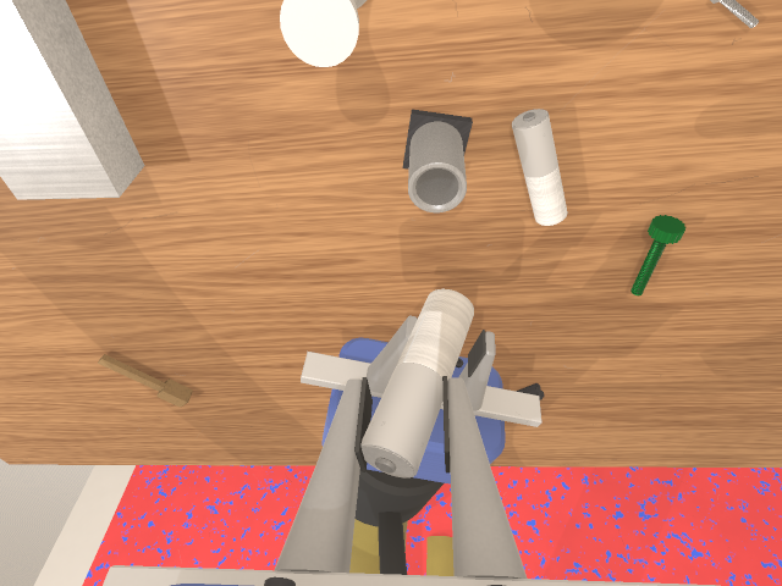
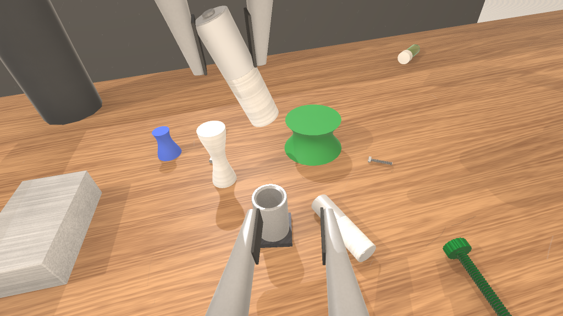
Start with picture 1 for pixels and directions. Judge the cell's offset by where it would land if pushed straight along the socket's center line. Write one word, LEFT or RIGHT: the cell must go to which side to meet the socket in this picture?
LEFT
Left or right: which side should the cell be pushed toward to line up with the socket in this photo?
left
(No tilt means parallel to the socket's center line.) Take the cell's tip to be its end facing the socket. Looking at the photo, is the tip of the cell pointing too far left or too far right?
It's pointing too far right.
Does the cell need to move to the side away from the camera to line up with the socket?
No
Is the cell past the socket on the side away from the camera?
Yes
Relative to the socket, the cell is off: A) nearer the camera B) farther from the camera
B
